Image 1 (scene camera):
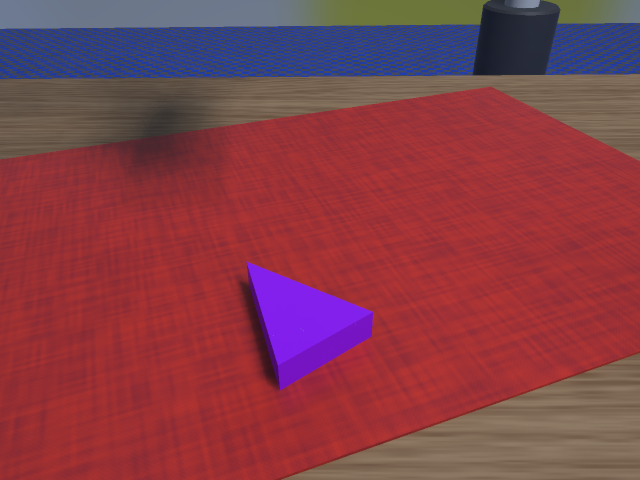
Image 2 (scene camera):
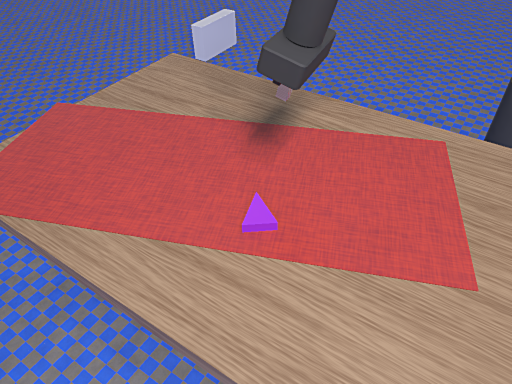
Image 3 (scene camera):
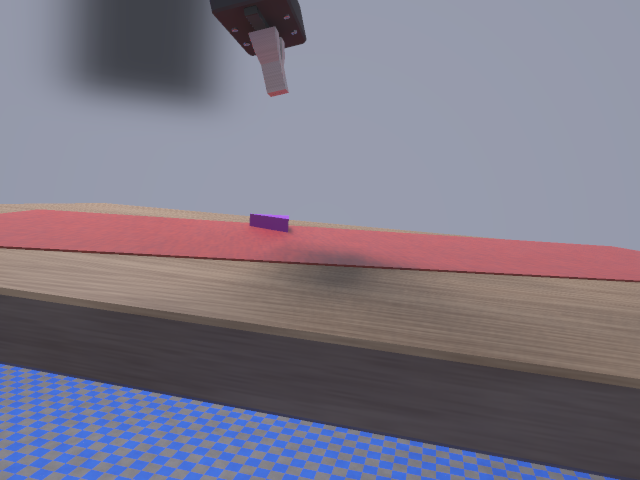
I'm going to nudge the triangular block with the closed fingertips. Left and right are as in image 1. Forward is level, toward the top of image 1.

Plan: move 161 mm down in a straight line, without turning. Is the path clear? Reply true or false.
false
